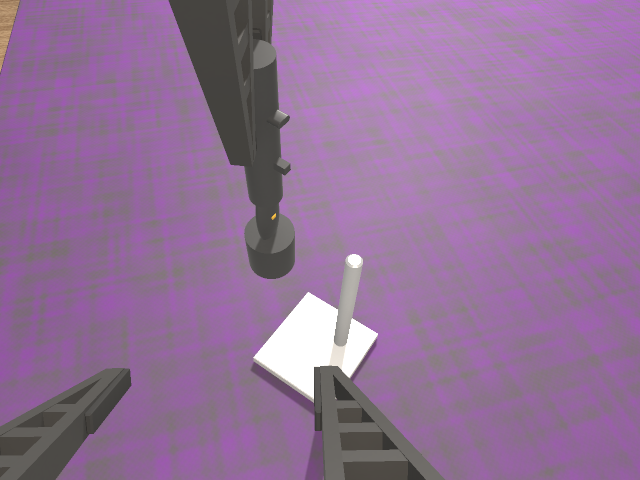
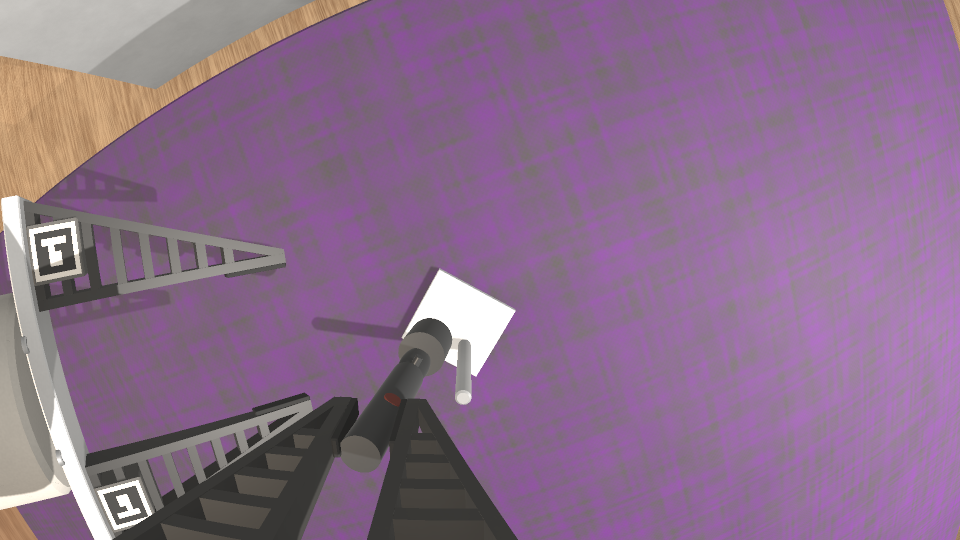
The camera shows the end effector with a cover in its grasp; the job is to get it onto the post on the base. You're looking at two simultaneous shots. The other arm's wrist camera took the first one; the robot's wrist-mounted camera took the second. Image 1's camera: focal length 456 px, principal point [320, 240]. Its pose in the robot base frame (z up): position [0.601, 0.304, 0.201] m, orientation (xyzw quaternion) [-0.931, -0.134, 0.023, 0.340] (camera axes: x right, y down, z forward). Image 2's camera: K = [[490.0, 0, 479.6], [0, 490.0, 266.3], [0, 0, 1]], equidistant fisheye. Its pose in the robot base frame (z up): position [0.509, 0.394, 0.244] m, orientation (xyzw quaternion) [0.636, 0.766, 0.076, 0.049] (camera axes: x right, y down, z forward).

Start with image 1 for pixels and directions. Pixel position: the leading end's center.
[272, 259]

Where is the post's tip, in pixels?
[354, 259]

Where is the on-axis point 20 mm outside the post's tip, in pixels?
[360, 223]

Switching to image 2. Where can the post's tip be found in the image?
[463, 398]

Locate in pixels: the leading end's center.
[431, 338]

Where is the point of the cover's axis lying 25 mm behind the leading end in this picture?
[415, 364]

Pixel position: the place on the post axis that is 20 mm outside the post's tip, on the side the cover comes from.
[462, 422]

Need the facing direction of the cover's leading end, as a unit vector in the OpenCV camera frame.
[0.10, -0.18, 0.98]

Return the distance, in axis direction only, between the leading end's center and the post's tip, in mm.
10

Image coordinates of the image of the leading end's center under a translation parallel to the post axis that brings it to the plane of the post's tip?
[433, 329]

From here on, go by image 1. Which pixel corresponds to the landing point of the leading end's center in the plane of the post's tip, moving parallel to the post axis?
[273, 276]

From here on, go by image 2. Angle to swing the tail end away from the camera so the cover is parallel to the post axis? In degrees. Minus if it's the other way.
-1

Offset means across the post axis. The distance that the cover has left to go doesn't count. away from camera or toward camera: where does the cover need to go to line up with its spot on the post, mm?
away from camera, 27 mm

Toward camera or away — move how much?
27 mm away from the camera.

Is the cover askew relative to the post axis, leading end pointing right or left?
Right

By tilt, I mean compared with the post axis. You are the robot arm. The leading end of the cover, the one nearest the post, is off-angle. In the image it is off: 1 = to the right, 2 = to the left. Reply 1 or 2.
1
